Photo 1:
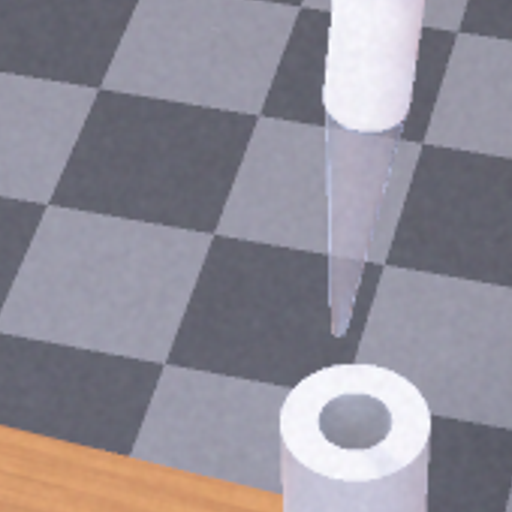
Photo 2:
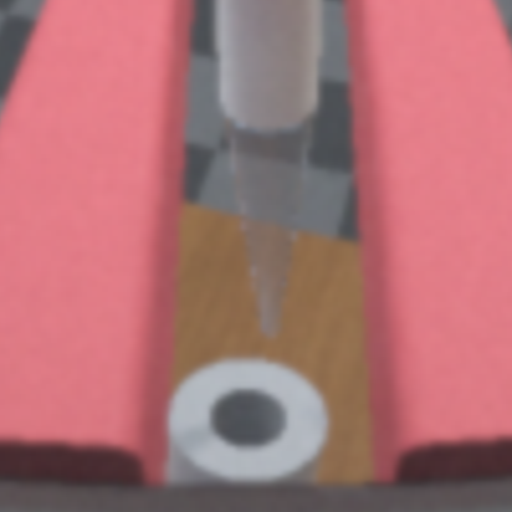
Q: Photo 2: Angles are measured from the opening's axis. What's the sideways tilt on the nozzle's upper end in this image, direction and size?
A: Left, 4°
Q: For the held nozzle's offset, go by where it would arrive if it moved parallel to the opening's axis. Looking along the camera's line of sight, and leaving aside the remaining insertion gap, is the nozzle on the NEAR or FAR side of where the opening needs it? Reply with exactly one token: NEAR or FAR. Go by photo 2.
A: FAR
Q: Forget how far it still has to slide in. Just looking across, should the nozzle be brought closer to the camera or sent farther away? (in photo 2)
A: closer
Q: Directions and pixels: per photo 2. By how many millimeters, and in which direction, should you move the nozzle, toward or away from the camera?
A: 2 mm toward the camera
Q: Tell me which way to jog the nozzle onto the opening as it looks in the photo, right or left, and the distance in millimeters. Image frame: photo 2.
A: Left, 1 millimeter
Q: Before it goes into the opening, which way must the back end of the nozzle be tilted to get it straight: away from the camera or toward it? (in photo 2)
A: The back end must be tilted 5° away from the camera.
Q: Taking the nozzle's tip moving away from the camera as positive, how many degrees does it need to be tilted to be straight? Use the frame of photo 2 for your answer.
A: -5°
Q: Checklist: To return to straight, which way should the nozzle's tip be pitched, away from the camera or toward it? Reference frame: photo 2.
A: The tip should be pitched 5° toward the camera.
